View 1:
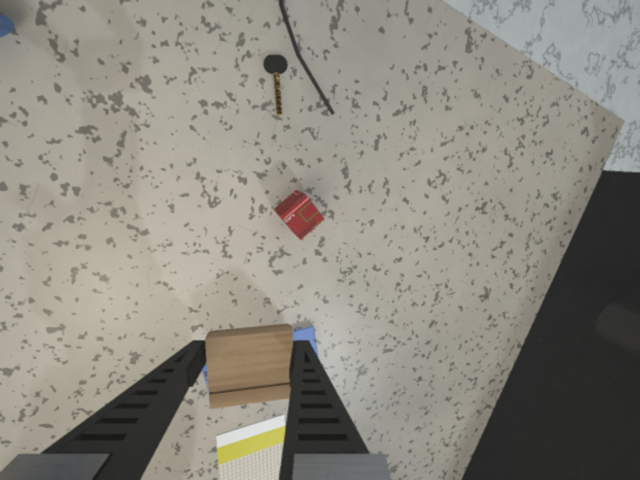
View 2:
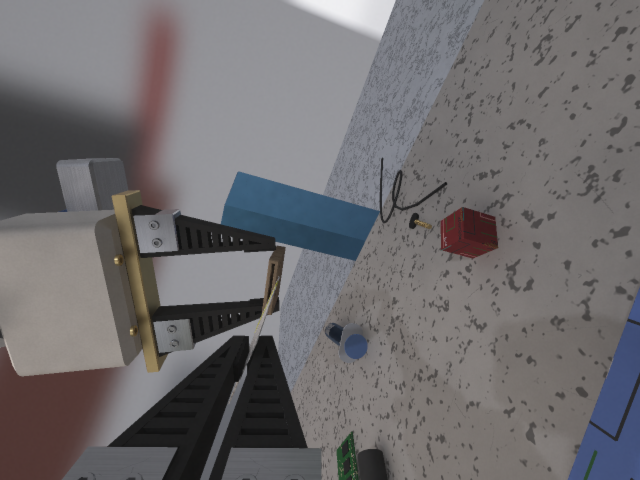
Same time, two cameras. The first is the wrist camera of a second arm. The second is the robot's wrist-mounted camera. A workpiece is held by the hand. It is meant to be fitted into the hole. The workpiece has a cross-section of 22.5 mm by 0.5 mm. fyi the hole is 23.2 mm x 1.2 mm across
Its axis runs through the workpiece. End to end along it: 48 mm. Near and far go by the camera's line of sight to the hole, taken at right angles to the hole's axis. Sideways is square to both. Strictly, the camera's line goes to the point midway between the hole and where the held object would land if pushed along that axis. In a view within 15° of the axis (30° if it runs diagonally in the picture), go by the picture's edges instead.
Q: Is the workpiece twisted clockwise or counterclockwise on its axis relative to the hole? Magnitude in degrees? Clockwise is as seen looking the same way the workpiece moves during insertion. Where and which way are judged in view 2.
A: Clockwise, 15°
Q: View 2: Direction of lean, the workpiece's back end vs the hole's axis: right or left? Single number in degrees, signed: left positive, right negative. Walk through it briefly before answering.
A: Leading end at x=269, y=299
30 mm back along its center line: x=255, y=338
If it were straight, that would be at x=253, y=338
The difference has a component of 1.6 px right
At about 3.0 px/mm, that's 1.6 / 3.0 = 0.5 mm
Its back end leans asin(0.5 / 30) = 1° that way, so its leading end points left
Answer: -1
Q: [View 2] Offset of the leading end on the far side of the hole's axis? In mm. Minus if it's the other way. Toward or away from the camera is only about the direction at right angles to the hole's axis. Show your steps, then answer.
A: View 2: leading end at x=269, y=299, hole at x=270, y=288
View 1: leading end at x=251, y=424, hole at x=253, y=400
Let g be the gap along the axis, d the offset away from view 2's camera, and s the offset to the right in view 2
s ≈ 1.5 mm
In view 2 it looks 4.5 mm out along the axis: 0.42 g + 0.91 d - 0.01 s = 4.5
In view 1 it looks 7.1 mm out along the axis: 0.86 g + 0.1 d - 0.5 s = 7.1
Solving: g = 9.0 mm, d = 0.8 mm
Answer: 0.8
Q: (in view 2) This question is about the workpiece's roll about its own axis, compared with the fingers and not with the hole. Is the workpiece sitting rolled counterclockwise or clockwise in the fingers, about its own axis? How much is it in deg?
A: Clockwise, 24°
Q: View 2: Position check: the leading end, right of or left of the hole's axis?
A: Right
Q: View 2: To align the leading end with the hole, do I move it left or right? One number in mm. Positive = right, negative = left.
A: -1.5
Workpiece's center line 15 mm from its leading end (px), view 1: x=253, y=466
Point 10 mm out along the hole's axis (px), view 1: x=255, y=429
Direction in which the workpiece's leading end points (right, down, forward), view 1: [-0.02, -0.99, -0.11]
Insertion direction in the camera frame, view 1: [-0.03, -0.99, -0.10]
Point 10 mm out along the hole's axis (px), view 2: x=266, y=297
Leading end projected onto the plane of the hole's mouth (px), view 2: x=272, y=290
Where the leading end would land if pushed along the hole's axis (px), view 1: x=250, y=398
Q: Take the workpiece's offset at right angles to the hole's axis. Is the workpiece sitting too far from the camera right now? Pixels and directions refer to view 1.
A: Yes
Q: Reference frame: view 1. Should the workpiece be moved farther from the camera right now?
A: No
